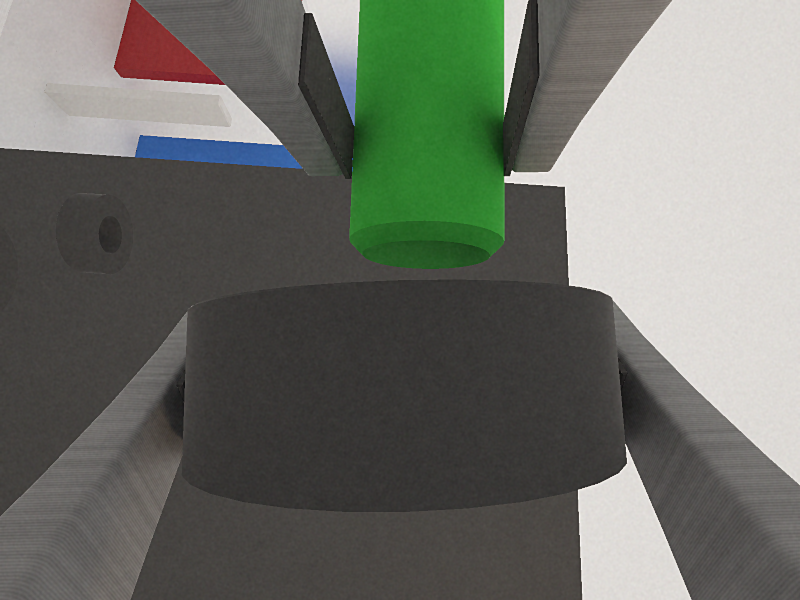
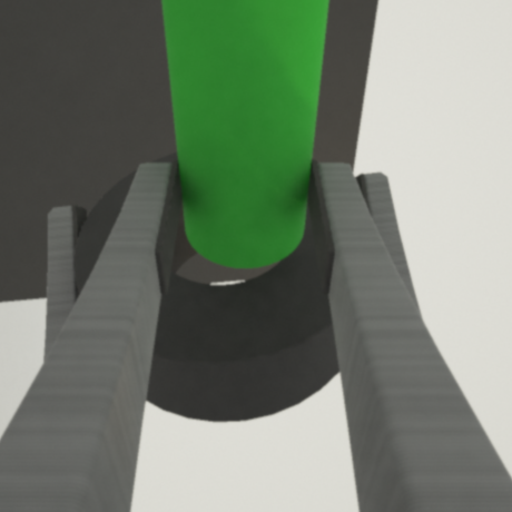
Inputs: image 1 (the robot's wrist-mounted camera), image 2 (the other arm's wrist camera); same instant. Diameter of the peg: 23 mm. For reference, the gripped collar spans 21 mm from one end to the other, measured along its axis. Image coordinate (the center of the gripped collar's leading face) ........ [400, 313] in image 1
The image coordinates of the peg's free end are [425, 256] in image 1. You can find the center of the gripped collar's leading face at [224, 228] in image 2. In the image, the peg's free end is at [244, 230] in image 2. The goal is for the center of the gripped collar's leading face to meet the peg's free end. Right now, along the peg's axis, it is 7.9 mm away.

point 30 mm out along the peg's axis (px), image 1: [421, 463]
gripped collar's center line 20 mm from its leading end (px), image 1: [403, 437]
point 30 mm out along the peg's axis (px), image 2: [244, 320]
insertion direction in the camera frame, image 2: [0.00, -0.77, -0.63]
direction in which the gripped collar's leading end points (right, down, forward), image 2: [-0.05, -0.77, -0.63]
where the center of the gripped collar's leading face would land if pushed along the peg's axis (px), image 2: [223, 201]
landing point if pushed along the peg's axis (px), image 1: [401, 267]

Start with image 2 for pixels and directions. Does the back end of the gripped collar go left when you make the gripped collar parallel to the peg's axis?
yes

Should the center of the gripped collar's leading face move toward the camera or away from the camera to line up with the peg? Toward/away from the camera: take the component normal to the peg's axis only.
toward

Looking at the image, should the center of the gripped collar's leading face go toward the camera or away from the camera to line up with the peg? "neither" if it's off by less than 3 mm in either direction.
toward
